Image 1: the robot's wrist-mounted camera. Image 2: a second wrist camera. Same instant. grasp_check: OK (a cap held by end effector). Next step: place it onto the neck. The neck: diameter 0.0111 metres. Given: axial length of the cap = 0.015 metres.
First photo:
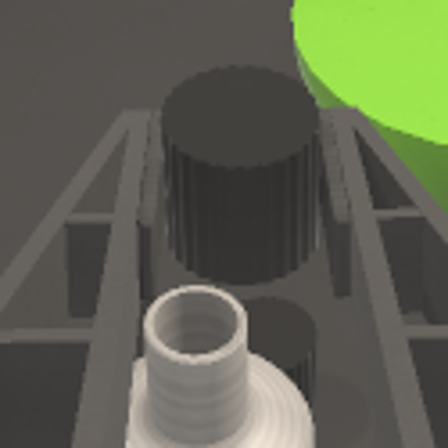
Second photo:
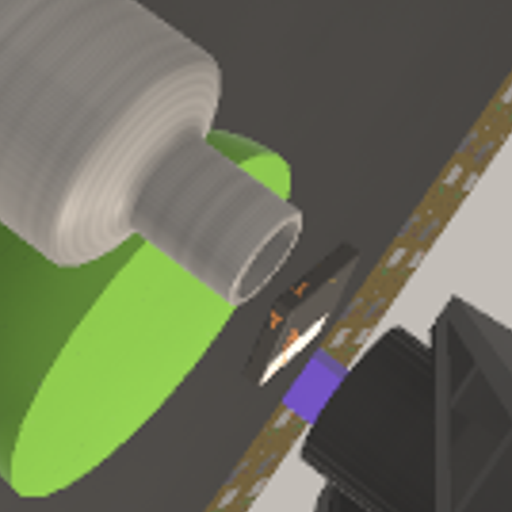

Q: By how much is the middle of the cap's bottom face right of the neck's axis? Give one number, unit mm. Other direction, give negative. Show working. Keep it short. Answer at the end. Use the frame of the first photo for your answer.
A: Leading end at (242, 230), neck at (195, 322)
Gap along the axis ≈ 14.0 mm
Pushed straight on, it lands at (243, 330)
Its miss has a component of 48.1 px right
Scale that way ≈ 9.43 px/mm
Offset = 48.1 / 9.43 = 5.1 mm
So: 5.1
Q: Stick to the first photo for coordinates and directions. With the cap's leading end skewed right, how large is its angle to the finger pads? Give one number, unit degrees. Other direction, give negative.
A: 0
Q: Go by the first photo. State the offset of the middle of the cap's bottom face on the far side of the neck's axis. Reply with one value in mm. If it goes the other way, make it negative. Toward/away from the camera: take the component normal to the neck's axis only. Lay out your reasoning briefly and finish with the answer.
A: The first photo: leading end at (242, 230), neck at (195, 322)
The second photo: leading end at (351, 392), neck at (268, 259)
Let g be the gap along the axis, d the offset away from the first photo's camera, and s the offset to the right in the first photo
s ≈ 5.1 mm
In the first photo it looks 8.7 mm out along the axis: 0.69 g + 0.72 d - 0.02 s = 8.7
In the second photo it looks 13.7 mm out along the axis: 0.97 g + 0.24 d + 0.07 s = 13.7
Solving: g = 14.1 mm, d = -1.3 mm
So: -1.3
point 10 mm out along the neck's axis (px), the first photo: (192, 252)
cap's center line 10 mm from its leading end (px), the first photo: (240, 153)
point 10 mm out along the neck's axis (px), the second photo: (350, 321)
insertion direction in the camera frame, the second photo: [-0.79, -0.56, 0.25]
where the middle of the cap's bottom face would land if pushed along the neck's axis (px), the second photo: (235, 304)
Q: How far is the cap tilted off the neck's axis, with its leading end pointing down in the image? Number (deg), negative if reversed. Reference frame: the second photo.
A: 0
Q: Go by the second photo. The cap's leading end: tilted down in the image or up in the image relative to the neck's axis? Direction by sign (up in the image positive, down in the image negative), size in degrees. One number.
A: 0
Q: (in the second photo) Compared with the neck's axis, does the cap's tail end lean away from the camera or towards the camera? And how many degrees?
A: 0 degrees
